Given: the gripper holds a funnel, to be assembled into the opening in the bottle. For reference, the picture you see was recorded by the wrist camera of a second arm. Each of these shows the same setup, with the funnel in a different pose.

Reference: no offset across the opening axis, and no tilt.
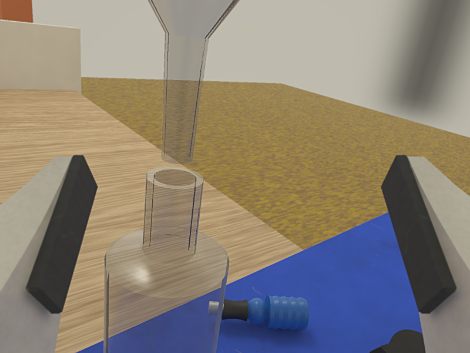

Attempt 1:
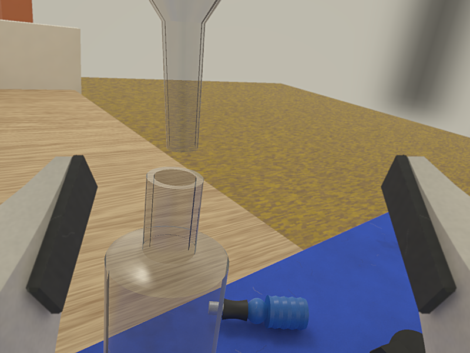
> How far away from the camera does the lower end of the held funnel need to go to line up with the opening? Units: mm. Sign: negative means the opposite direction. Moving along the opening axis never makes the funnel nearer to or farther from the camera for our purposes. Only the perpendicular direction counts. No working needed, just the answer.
-0.6
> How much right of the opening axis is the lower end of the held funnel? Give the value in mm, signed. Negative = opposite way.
1.3
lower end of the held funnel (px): (182, 148)
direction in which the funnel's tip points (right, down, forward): [-0.06, 0.94, 0.35]

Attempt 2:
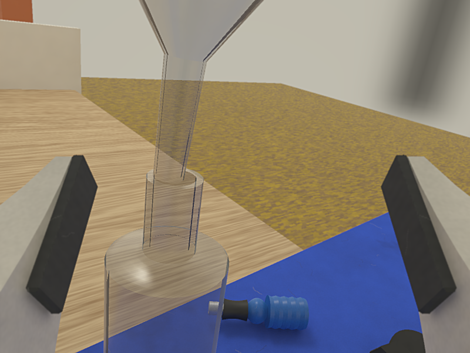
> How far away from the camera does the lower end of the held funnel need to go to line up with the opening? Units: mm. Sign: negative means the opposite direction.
1.2
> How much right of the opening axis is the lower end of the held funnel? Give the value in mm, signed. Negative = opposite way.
-1.9
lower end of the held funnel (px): (168, 176)
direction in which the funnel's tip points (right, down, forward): [-0.19, 0.92, 0.33]

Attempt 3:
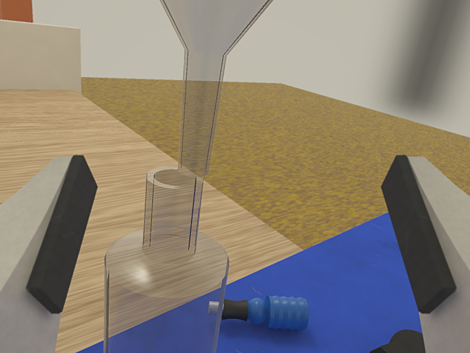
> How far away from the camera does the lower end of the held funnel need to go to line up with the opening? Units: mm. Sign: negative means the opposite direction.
-0.3
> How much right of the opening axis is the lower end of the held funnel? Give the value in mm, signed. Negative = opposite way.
5.0
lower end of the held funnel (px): (193, 171)
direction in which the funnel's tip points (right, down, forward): [-0.14, 0.93, 0.34]

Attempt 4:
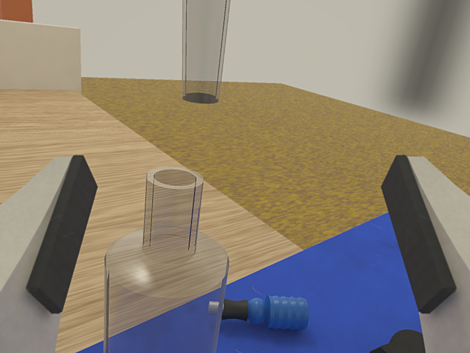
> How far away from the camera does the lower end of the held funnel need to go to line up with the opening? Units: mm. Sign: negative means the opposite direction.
12.9
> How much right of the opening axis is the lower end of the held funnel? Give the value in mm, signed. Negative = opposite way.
4.7
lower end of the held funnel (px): (200, 99)
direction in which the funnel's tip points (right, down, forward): [-0.10, 0.91, 0.39]

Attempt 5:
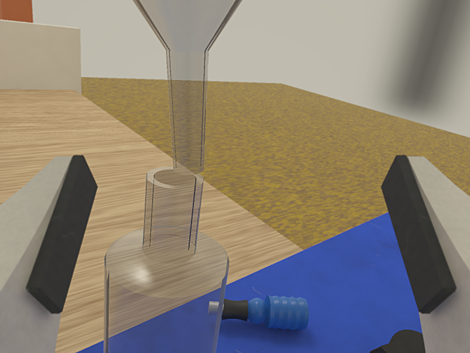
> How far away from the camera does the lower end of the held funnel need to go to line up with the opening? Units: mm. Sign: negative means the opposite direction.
-1.5
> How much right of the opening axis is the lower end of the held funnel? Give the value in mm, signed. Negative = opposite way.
3.7
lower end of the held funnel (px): (188, 169)
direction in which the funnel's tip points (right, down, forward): [-0.04, 0.93, 0.38]
